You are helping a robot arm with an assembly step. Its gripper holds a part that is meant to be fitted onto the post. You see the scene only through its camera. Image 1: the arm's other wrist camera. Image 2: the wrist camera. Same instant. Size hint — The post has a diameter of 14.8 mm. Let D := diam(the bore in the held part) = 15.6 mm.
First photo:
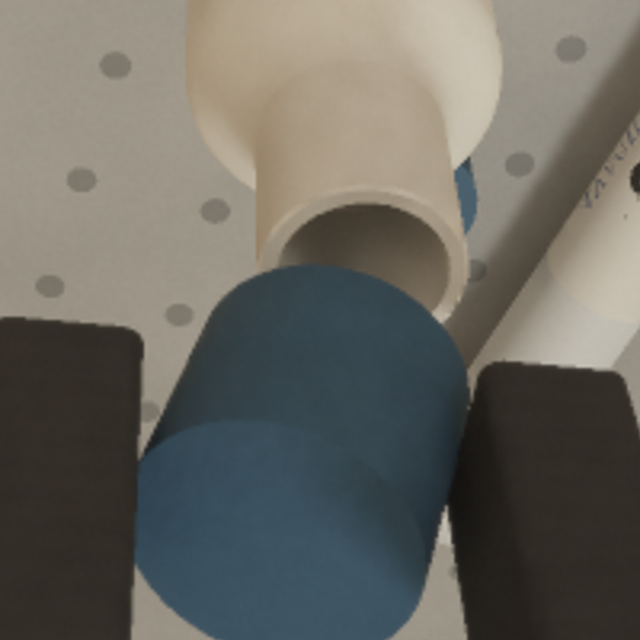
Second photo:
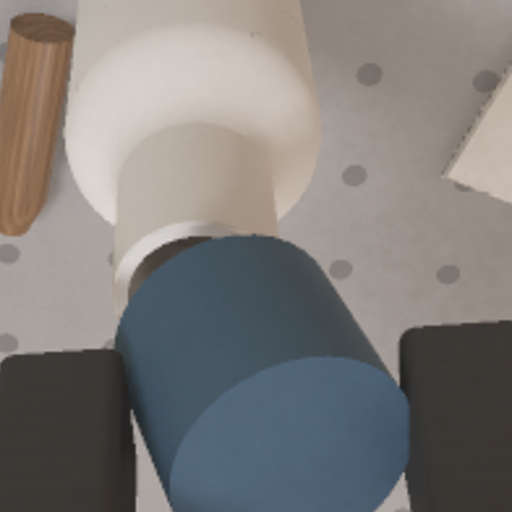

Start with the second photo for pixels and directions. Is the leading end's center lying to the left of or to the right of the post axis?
Right
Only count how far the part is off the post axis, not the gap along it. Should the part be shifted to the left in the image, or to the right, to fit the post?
It should be shifted to the left.
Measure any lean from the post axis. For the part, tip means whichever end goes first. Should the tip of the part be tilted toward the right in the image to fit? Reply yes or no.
yes
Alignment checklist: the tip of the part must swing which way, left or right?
right
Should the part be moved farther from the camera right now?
Yes
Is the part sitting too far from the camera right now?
No
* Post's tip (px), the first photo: x=363, y=274
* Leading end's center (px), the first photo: x=332, y=378
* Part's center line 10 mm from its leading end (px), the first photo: x=297, y=476
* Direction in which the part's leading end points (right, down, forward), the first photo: [0.24, -0.48, 0.84]
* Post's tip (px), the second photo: x=198, y=295
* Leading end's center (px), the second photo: x=225, y=331
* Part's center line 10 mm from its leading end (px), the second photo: x=265, y=408
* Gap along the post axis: 8.4 mm
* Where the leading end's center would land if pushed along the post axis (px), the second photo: x=221, y=269
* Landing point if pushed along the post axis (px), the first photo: x=327, y=299
